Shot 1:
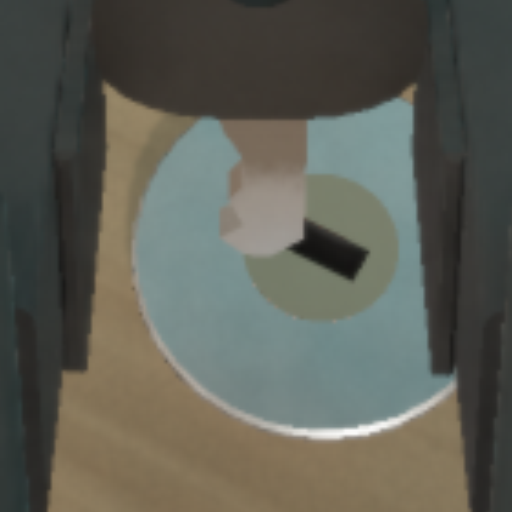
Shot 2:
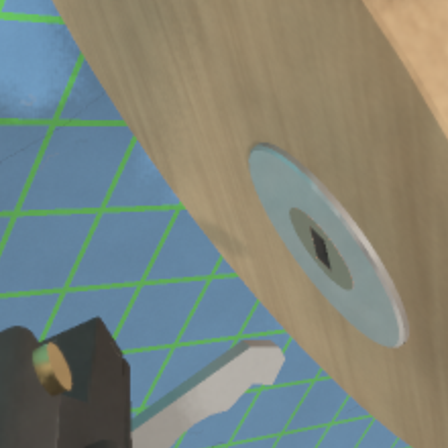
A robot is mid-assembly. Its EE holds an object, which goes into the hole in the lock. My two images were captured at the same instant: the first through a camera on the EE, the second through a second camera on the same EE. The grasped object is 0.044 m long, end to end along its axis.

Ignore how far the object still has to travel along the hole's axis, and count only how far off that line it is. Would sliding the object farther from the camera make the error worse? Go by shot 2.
No

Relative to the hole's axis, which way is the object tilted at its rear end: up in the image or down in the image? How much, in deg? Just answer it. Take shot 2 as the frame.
0°

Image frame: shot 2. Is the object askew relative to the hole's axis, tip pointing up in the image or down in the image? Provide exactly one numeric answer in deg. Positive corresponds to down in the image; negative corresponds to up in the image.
0

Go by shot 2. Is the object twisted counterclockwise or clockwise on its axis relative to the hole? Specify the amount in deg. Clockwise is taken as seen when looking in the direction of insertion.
counterclockwise, 28°

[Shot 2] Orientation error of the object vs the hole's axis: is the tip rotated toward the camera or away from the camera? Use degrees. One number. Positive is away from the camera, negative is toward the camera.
0

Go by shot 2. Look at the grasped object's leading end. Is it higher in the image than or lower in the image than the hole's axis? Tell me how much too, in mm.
lower, 7 mm

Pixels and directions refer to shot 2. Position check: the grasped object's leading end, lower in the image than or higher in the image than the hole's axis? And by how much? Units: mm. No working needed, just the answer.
lower, 7 mm
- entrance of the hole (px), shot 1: [320, 246]
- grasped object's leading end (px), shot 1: [259, 240]
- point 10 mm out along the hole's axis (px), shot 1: [323, 191]
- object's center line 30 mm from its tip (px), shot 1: [259, 44]
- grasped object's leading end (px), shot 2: [277, 349]
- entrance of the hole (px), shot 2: [320, 248]
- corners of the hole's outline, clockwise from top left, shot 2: [309, 225], [324, 240], [332, 271], [317, 256]
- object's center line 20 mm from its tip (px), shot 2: [144, 444]
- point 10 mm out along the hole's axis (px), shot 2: [256, 294]
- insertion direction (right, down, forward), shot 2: [0.82, -0.56, 0.13]
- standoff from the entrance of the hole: 12 mm
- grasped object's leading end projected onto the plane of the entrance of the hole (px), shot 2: [357, 292]
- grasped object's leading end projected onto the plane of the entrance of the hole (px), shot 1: [258, 306]

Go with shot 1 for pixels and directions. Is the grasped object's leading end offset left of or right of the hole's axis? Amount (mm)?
left, 5 mm

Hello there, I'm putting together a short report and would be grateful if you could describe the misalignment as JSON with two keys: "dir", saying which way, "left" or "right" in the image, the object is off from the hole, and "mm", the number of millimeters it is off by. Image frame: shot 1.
{"dir": "left", "mm": 5}
